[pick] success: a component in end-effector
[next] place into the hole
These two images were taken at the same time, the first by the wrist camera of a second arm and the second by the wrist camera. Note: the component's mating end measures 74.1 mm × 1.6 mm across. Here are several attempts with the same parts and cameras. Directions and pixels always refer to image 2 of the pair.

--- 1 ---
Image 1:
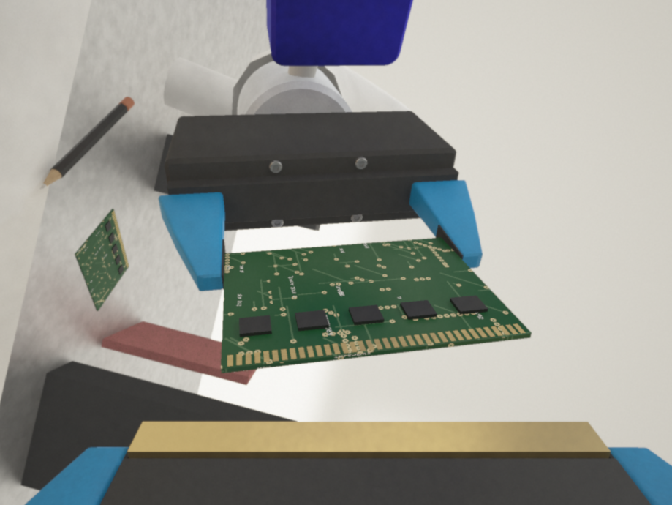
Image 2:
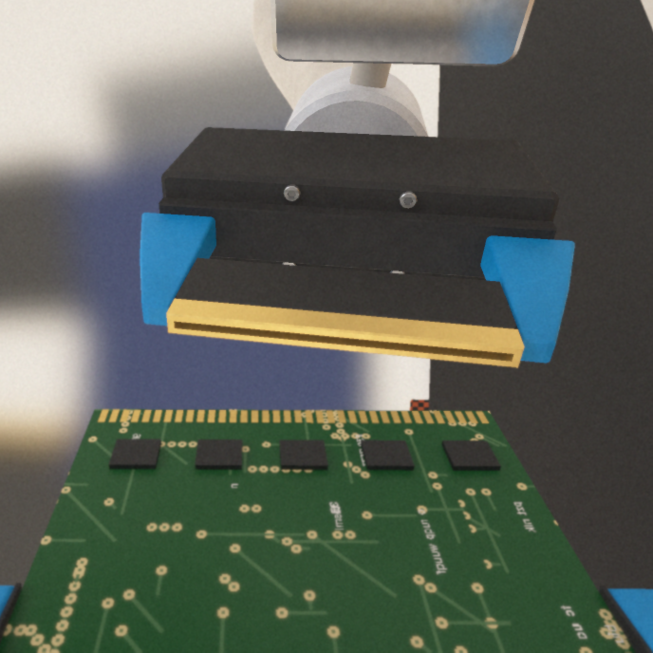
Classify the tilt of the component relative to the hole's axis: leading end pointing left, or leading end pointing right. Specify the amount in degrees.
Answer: Left, 9.7°

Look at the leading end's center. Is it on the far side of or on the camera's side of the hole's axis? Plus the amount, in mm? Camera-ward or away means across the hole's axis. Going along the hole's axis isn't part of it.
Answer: Far side, 0.7 mm

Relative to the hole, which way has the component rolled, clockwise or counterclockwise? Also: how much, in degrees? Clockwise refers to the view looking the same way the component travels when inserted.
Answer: 0.0°

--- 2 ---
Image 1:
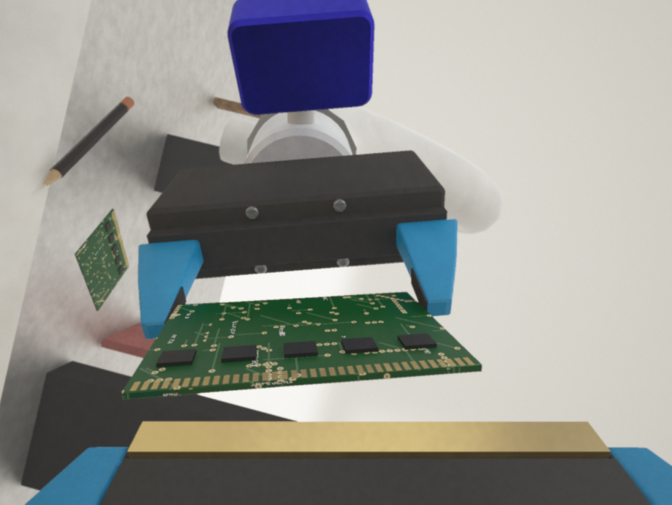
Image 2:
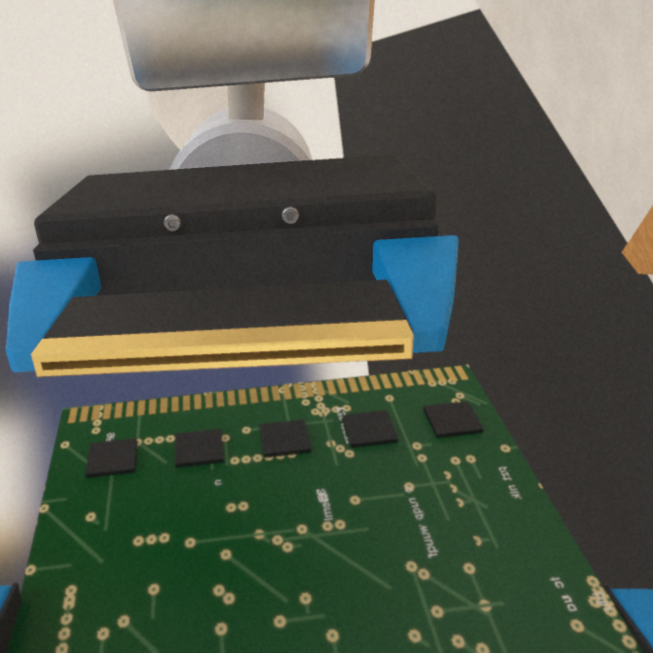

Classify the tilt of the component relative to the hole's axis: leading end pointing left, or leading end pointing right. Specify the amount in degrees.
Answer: Left, 7.8°

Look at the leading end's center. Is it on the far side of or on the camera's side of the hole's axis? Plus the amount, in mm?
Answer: Camera's side, 2.0 mm

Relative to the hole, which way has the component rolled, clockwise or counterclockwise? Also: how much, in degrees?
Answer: Clockwise, 0.8°

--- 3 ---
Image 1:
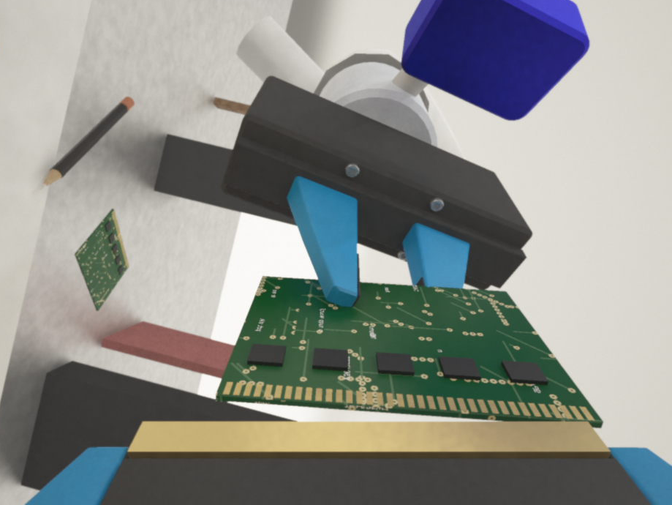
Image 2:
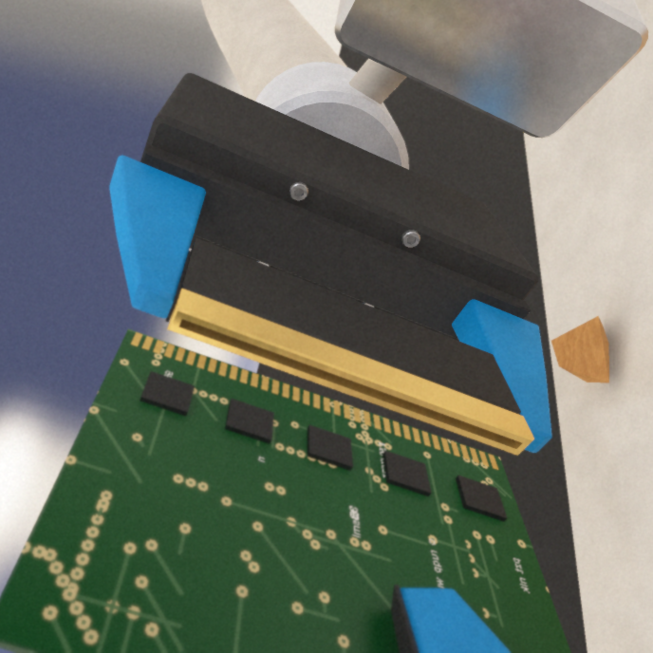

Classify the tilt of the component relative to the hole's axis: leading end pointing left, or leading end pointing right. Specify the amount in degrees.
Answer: Right, 2.3°

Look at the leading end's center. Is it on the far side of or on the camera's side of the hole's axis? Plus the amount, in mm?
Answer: Camera's side, 4.0 mm

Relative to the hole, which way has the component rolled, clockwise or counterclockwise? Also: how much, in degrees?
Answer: Counterclockwise, 2.7°

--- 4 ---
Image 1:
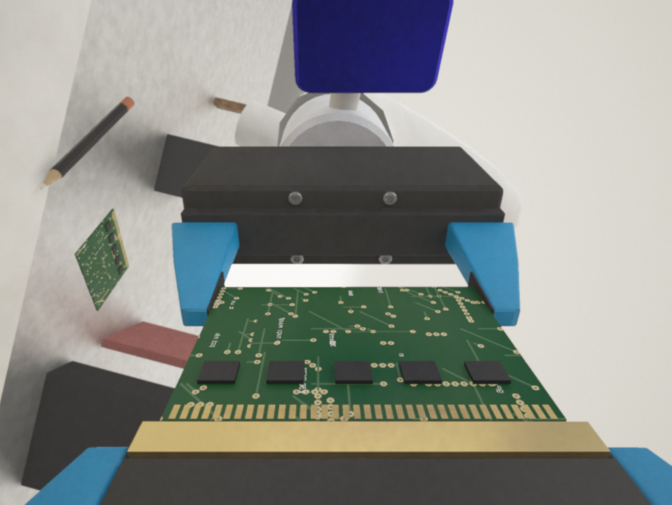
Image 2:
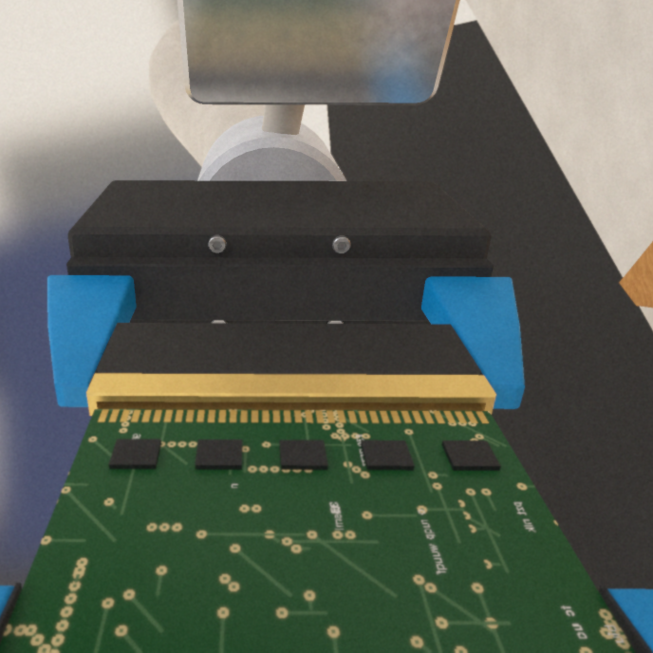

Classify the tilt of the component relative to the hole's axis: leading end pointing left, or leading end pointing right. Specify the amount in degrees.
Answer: 0.0°

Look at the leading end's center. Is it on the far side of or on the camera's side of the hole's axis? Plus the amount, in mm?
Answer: 0.0 mm

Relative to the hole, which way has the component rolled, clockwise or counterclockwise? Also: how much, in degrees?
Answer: 0.0°

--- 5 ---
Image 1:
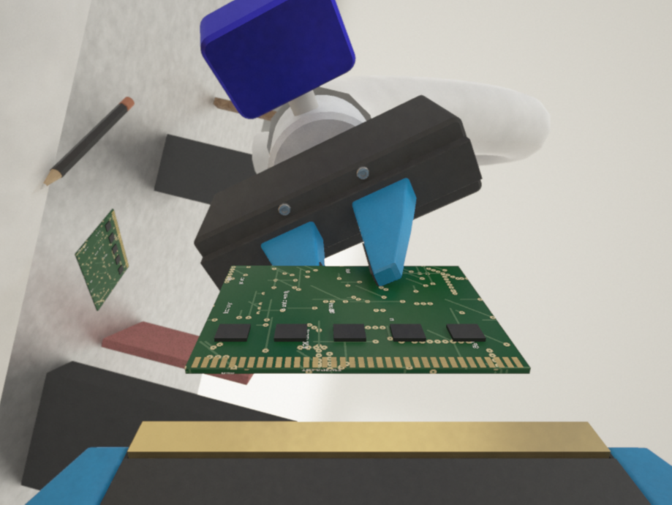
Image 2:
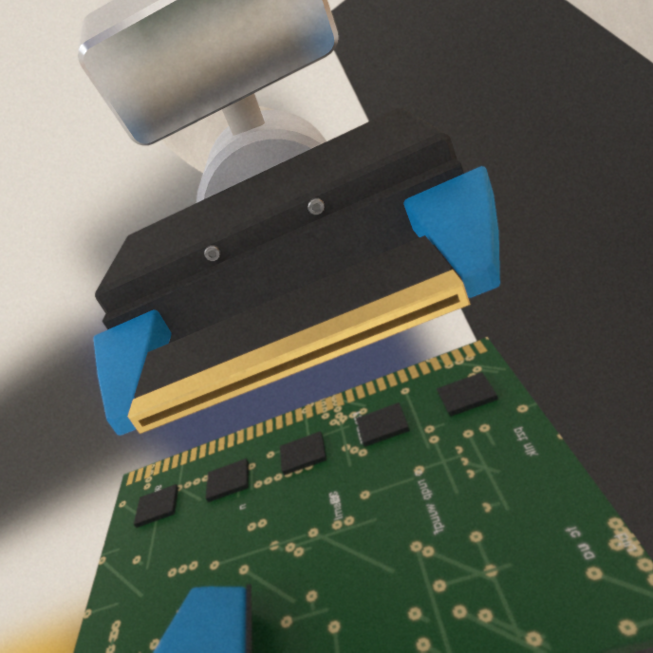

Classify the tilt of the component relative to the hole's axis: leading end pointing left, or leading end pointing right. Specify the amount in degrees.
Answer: 0.0°

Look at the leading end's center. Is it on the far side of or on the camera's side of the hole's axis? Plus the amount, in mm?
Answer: 0.0 mm

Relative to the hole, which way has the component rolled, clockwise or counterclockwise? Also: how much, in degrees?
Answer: 0.0°

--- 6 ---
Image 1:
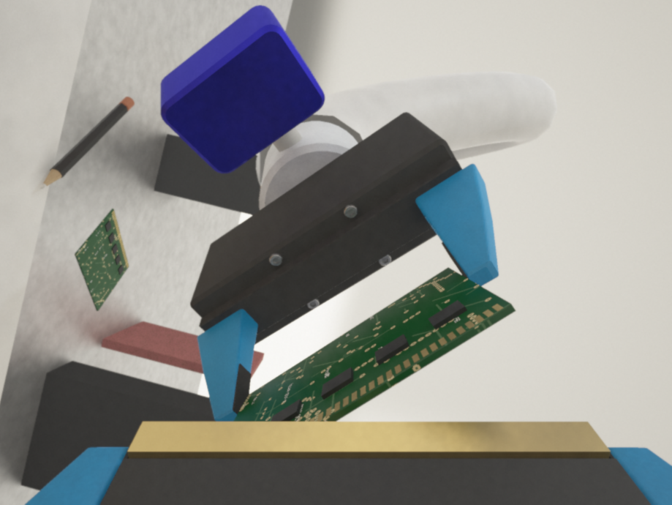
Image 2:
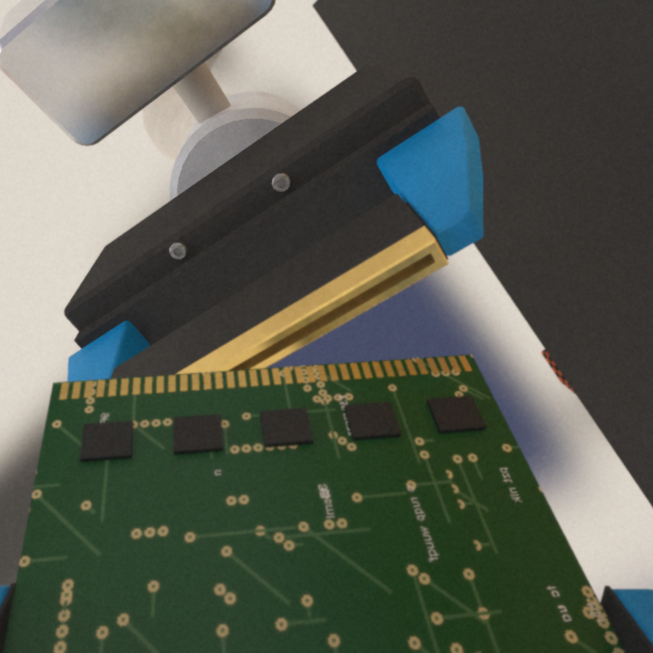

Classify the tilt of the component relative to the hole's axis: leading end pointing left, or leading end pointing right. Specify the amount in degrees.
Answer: Left, 5.6°

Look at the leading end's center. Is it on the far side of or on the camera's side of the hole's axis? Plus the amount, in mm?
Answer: Camera's side, 1.6 mm

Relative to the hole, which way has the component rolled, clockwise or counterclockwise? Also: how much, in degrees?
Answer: Clockwise, 34.4°
